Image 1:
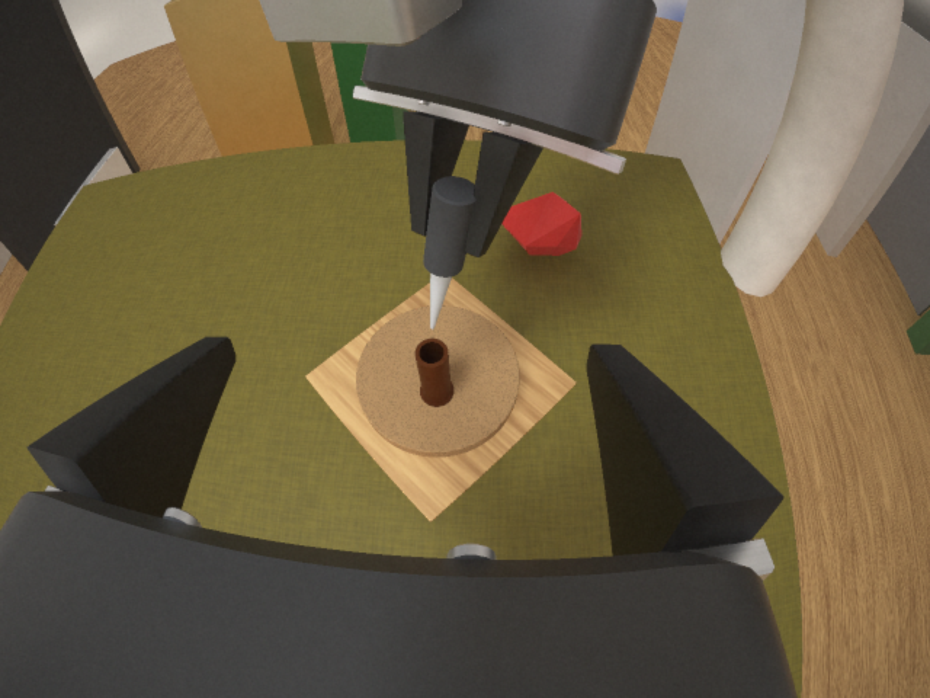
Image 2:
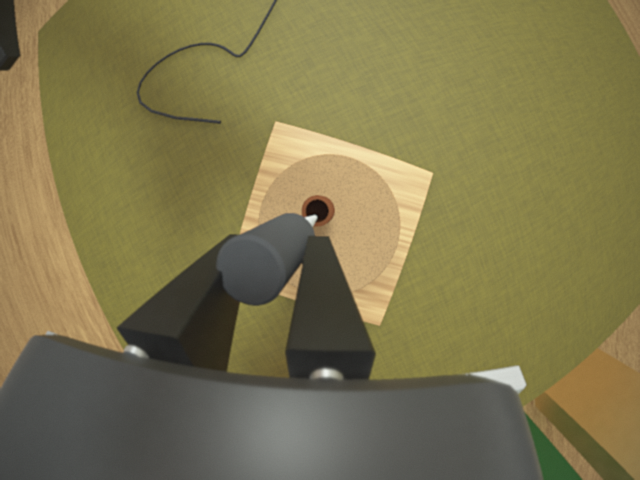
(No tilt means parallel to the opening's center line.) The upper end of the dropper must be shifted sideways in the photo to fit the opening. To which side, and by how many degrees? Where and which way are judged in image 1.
Left, 9°
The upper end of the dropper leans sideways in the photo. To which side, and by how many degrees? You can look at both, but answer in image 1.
Right, 9°
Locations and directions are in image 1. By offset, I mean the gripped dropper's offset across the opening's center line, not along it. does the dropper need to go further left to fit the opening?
yes
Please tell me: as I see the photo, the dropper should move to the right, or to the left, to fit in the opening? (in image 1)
To the left
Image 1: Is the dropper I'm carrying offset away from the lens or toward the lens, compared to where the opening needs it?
It's offset away from the lens.
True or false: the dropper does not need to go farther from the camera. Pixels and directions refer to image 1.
True
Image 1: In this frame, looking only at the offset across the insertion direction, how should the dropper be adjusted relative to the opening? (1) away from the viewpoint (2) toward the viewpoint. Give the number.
2
